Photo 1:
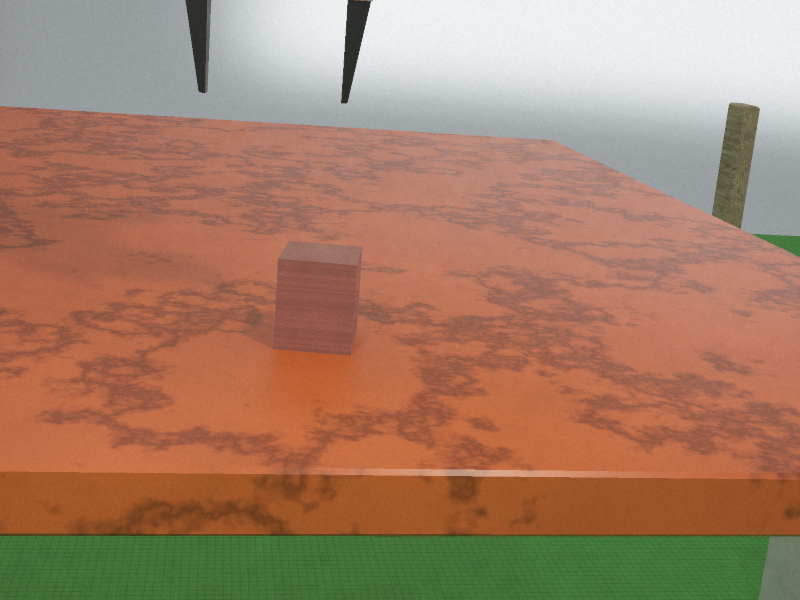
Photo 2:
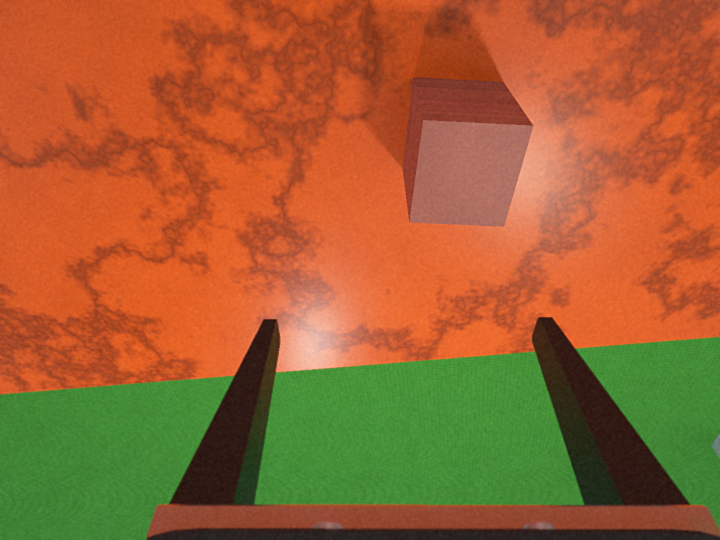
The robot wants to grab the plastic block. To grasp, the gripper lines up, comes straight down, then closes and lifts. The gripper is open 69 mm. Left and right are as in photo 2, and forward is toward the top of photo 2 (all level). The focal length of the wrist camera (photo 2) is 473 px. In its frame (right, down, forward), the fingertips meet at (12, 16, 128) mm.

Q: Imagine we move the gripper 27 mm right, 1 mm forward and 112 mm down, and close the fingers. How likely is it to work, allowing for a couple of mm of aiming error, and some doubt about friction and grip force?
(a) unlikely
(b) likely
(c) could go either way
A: b
